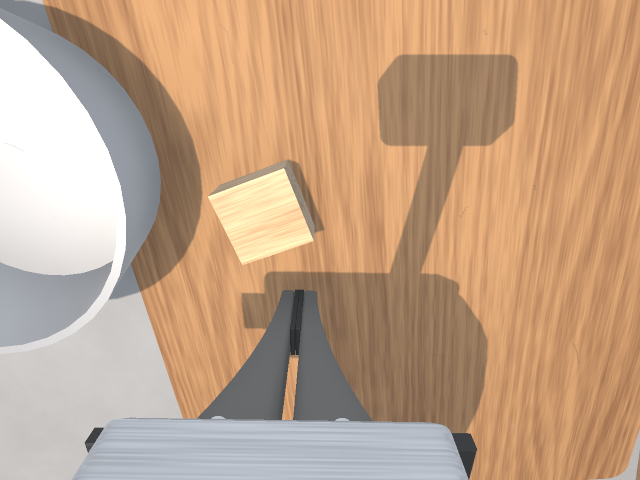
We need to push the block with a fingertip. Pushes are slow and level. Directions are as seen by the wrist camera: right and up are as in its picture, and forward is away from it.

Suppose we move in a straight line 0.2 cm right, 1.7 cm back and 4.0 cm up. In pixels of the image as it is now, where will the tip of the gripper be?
(301, 224)

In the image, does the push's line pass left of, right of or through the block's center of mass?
Right of it

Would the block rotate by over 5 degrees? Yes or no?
Yes
